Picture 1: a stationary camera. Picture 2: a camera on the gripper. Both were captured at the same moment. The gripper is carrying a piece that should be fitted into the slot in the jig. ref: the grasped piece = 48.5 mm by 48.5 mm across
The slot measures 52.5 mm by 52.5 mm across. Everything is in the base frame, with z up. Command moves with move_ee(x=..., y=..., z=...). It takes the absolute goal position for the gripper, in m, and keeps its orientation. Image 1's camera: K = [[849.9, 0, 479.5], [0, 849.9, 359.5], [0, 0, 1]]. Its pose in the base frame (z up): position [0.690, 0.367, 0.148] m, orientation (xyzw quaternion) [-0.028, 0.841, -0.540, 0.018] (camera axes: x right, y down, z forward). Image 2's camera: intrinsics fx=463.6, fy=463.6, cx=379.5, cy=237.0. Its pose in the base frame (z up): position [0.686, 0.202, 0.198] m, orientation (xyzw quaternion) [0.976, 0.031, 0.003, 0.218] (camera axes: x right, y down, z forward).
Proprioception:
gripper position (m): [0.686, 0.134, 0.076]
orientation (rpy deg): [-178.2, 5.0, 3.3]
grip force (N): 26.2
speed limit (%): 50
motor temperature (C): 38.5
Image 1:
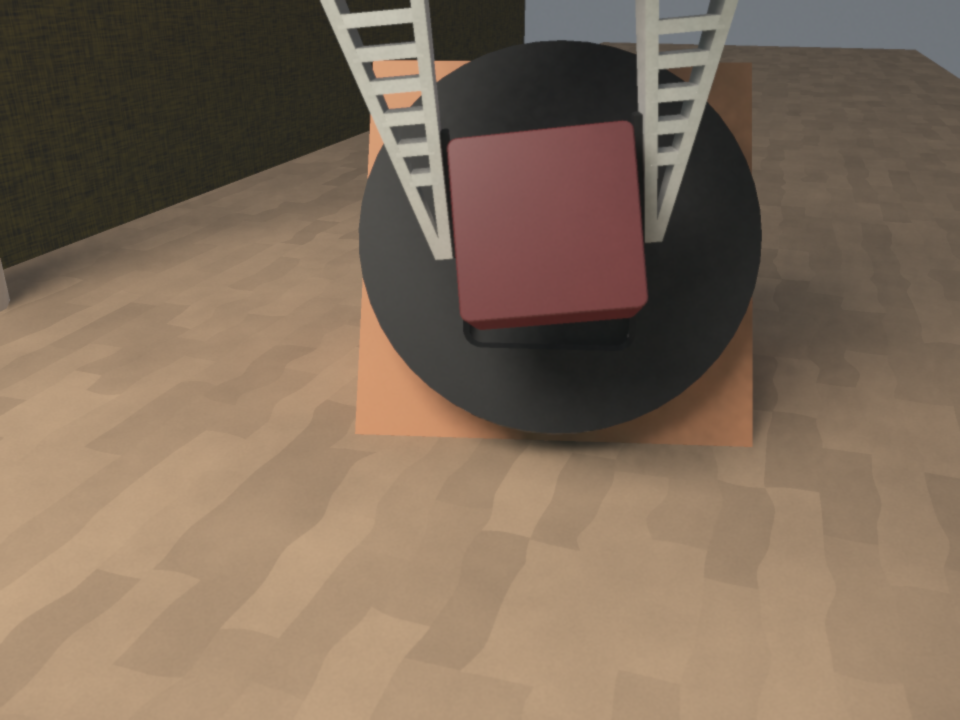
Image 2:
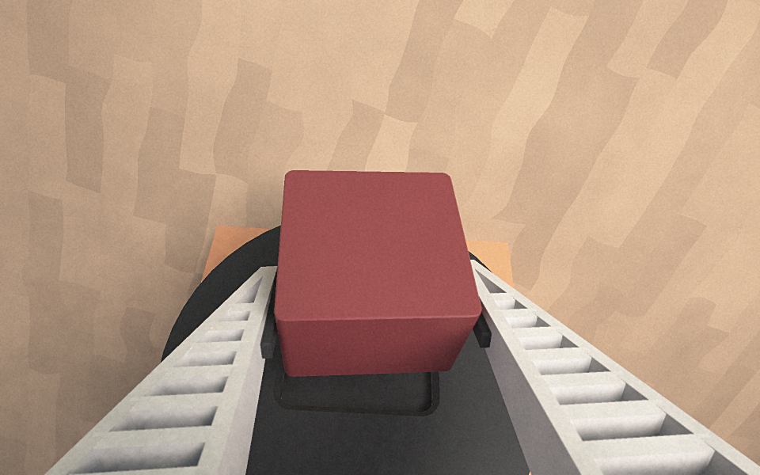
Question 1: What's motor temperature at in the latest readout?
38.5 C
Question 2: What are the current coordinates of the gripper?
[0.686, 0.134, 0.076]
